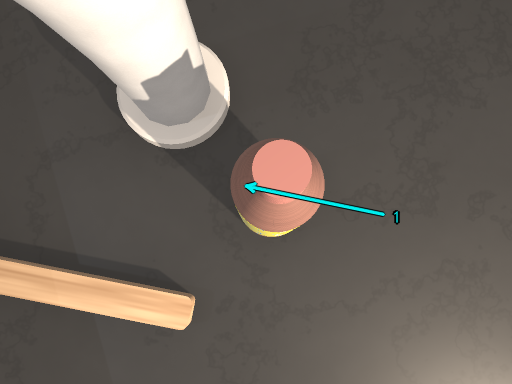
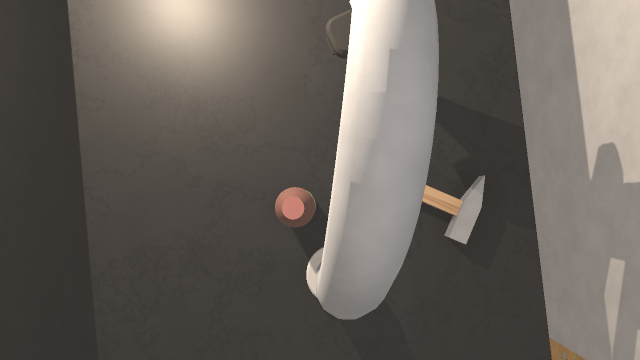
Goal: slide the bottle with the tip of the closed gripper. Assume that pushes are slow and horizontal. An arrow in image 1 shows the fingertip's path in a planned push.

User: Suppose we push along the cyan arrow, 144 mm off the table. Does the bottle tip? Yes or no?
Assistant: Yes

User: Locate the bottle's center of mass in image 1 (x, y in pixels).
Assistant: [274, 193]
